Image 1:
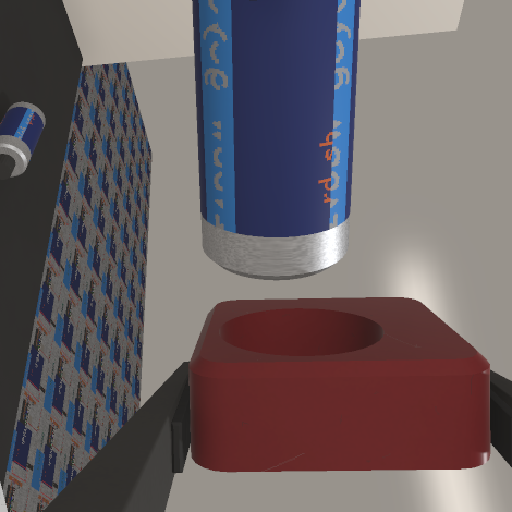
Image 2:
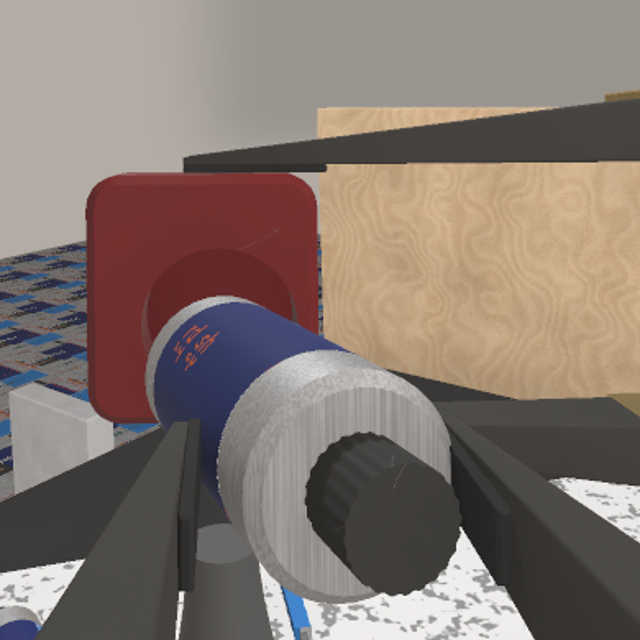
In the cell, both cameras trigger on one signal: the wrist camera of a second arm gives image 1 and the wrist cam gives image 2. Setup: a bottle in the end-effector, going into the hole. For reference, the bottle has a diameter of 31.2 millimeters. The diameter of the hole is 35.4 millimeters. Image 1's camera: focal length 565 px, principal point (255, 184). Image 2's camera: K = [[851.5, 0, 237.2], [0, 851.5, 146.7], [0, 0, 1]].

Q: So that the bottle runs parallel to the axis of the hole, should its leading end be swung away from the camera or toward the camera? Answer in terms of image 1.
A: toward
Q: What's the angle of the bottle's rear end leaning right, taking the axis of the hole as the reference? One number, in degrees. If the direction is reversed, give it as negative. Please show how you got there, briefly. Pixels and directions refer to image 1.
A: Leading end at (274, 250)
30 mm back along its center line: (275, 113)
If it were straight, that would be at (272, 111)
The difference has a component of 3.8 px right
At about 4.83 px/mm, that's 3.8 / 4.83 = 0.8 mm
Its rear end leans asin(0.8 / 30) = 2° that way, so its leading end points left
Final answer: +2
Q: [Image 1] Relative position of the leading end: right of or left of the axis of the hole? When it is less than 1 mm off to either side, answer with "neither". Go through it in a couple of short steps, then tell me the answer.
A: Leading end at (274, 250), hole at (300, 328)
Gap along the axis ≈ 17.2 mm
Pushed straight in, it lands at (276, 328)
Its miss has a component of 24.1 px left
Scale that way ≈ 4.61 px/mm
Offset = 24.1 / 4.61 = 5.2 mm
Final answer: left
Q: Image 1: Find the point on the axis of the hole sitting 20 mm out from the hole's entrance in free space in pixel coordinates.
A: (298, 237)
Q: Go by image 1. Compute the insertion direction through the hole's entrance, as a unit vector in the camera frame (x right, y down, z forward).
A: [0.02, 1.00, 0.03]
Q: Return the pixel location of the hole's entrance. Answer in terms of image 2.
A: (219, 326)
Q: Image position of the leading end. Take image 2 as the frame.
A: (218, 370)
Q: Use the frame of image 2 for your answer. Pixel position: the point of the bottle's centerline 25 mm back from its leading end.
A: (257, 404)
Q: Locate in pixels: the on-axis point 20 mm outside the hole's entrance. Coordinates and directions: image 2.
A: (218, 348)
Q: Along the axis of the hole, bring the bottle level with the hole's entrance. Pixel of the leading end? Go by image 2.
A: (218, 349)
